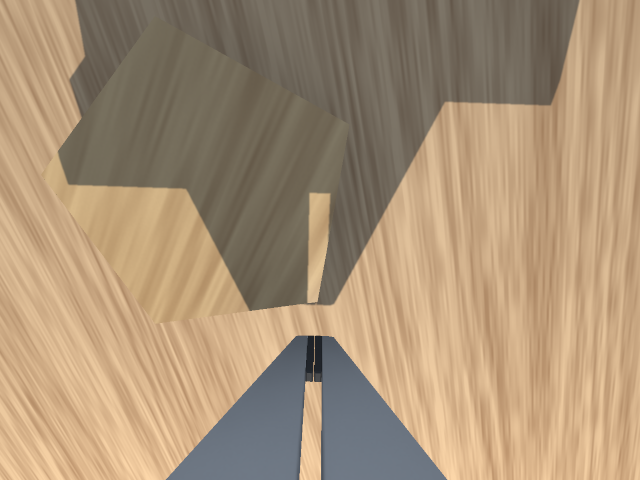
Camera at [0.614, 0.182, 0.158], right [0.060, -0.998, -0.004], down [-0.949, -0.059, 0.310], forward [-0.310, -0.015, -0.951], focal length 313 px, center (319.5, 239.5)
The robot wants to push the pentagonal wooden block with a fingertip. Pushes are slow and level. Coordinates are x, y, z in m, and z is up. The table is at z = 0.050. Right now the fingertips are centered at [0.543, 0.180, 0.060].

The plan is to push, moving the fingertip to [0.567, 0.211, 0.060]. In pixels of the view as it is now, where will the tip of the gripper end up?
[230, 276]

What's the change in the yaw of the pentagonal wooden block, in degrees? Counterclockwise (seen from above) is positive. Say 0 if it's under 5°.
-12

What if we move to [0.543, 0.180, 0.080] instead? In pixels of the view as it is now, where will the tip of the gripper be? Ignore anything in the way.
[313, 380]
